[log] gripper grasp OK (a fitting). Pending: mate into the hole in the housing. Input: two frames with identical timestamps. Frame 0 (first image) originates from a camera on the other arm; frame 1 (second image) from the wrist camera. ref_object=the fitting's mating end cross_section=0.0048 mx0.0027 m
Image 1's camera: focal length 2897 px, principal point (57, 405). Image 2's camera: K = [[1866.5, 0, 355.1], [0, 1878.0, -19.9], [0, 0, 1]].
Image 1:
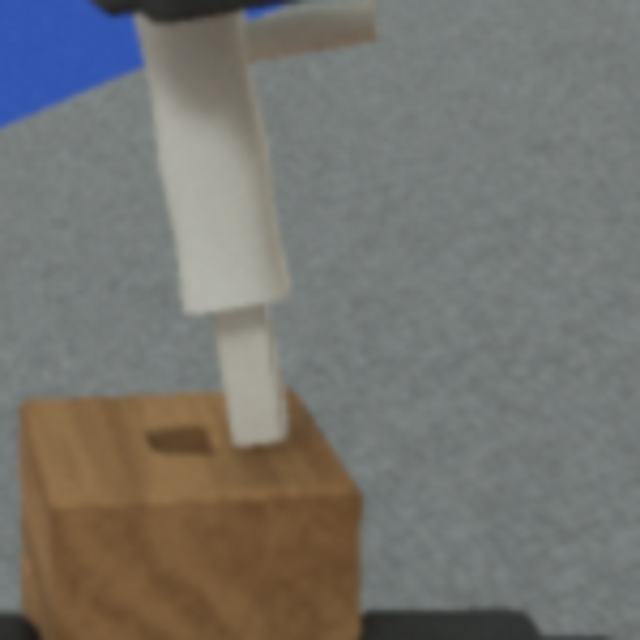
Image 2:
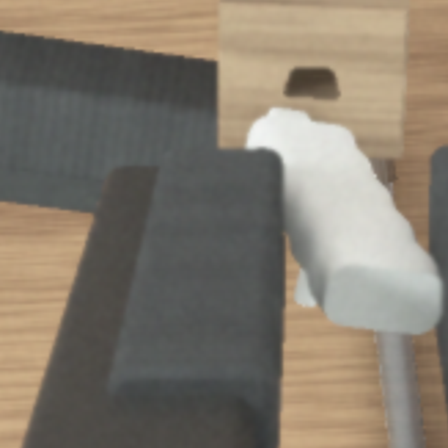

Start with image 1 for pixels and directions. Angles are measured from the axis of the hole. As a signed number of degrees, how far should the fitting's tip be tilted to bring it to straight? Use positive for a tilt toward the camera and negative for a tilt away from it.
-11.1°
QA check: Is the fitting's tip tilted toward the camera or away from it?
The tip is tilted 11.1° toward the camera.
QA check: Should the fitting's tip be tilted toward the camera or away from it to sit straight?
The tip should be tilted 11.1° away from the camera.
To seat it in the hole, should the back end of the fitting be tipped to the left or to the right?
right
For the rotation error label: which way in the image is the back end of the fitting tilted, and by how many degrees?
Left, 9.6°
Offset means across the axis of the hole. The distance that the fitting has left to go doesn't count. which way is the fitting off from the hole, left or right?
right
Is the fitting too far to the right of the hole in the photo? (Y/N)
Y
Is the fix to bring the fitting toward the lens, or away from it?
Away from the lens, 1.7 mm.
